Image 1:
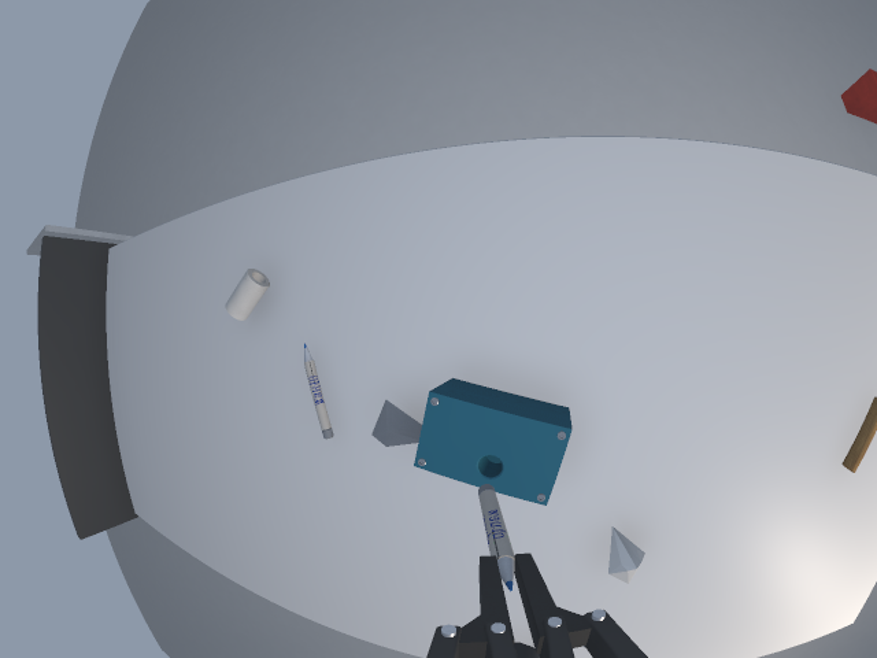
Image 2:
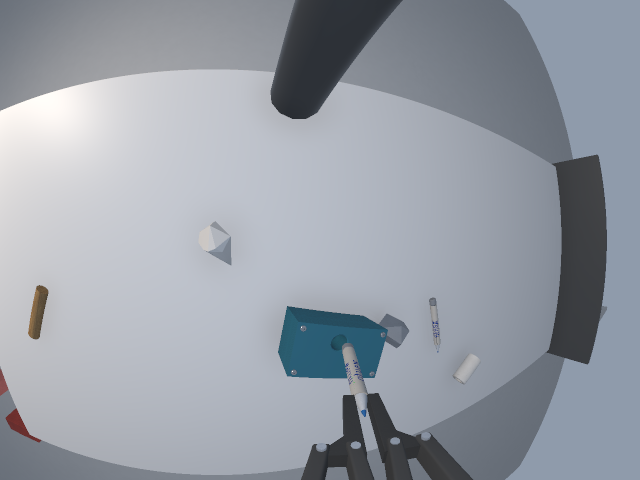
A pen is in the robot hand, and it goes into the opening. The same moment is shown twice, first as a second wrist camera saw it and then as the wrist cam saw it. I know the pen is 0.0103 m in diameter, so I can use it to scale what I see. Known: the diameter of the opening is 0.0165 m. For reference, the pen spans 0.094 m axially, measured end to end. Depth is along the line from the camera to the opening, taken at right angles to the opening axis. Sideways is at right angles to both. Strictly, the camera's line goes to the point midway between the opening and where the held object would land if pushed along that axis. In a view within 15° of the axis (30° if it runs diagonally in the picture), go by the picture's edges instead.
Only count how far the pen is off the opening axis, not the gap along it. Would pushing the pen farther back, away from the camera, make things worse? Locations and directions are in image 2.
No

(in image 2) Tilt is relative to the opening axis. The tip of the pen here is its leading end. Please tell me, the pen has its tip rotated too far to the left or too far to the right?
Too far to the right.

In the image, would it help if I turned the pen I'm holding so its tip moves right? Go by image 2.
No

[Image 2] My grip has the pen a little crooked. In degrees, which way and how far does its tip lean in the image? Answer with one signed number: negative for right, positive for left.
-14°
